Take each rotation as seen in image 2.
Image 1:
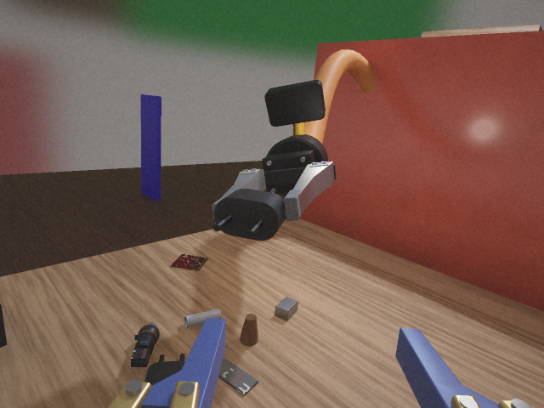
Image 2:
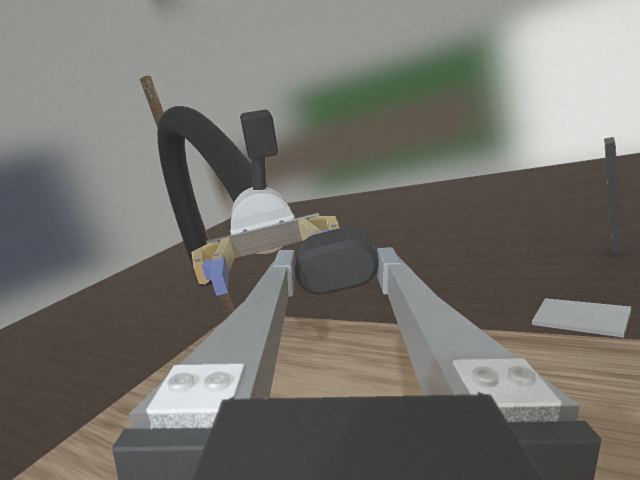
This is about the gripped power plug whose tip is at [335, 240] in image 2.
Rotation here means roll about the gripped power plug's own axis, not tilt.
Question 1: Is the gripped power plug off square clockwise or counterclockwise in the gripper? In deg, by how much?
Counterclockwise, 14°

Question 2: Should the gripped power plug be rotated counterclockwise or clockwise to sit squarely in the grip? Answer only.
Clockwise
